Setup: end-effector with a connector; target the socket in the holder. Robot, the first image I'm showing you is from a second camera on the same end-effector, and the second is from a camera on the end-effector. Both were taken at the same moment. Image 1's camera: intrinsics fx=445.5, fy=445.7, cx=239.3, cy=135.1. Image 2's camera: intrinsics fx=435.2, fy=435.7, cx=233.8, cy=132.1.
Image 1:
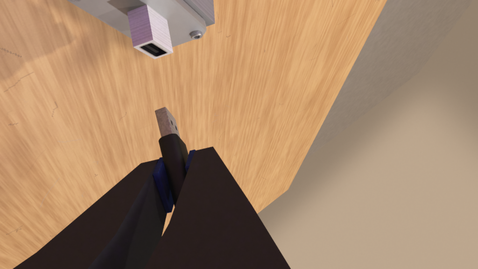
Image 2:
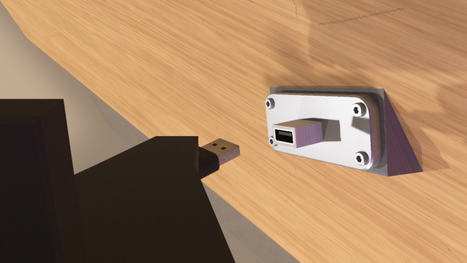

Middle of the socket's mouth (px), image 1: [153, 50]
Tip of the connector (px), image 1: [165, 114]
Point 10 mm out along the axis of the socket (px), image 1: [158, 73]
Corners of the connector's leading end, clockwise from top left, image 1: [154, 110], [165, 106], [175, 118], [164, 122]
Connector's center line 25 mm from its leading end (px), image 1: [180, 173]
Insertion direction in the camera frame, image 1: [-0.20, -0.96, 0.20]
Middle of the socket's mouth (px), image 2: [283, 136]
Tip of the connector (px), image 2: [230, 146]
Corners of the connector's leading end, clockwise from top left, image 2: [219, 137], [239, 145], [240, 155], [220, 147]
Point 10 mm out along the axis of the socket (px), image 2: [265, 140]
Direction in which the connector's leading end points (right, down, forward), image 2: [0.73, -0.34, 0.59]
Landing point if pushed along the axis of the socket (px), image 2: [282, 134]
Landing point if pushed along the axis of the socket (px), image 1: [153, 51]

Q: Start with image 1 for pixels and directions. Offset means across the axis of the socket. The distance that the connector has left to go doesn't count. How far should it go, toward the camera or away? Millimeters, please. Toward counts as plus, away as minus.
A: +1.1 mm

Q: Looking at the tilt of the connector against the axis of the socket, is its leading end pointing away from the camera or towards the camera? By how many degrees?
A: Away, 13°

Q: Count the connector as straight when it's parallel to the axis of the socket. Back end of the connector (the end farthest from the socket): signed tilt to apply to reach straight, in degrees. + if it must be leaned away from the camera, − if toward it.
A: 13°

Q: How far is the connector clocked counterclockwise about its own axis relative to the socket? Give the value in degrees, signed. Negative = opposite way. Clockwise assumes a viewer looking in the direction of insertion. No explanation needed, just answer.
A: -12
